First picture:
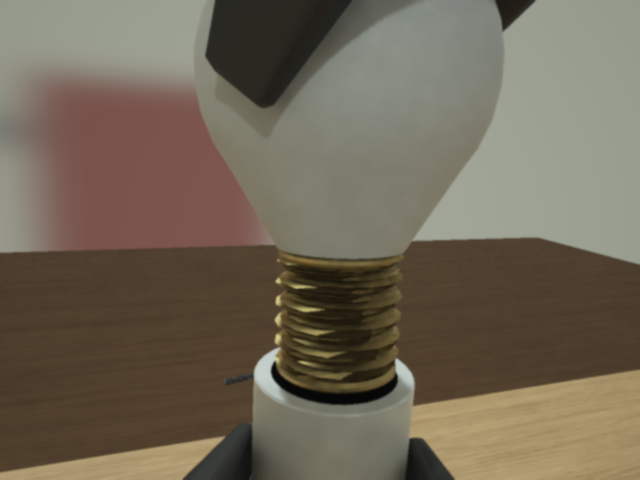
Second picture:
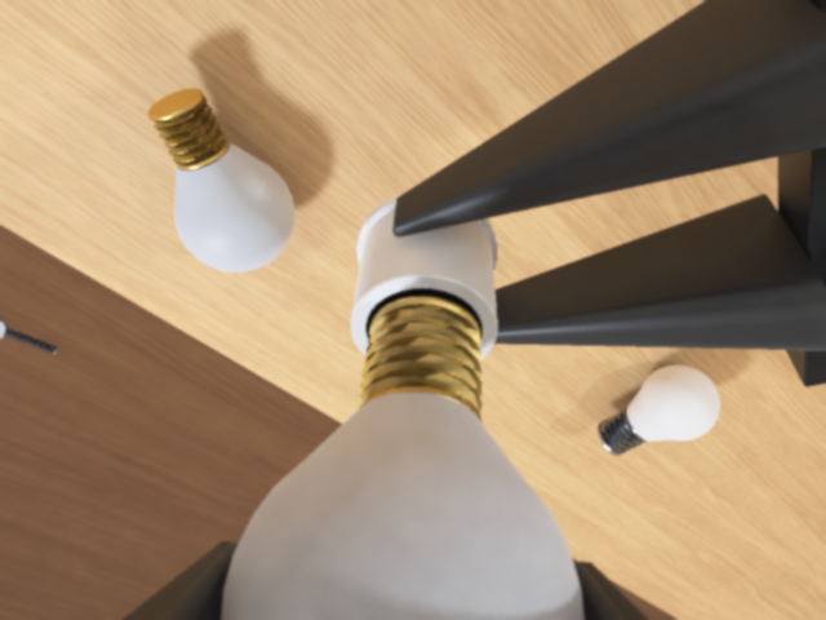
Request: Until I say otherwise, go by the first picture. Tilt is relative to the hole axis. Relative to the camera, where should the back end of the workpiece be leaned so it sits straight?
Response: Toward the camera

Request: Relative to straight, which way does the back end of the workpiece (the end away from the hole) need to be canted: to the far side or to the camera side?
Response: Camera side

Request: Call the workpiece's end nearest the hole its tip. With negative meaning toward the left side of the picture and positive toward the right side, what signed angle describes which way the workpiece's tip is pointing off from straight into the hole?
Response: +2°

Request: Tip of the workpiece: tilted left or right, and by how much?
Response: Right by 2°
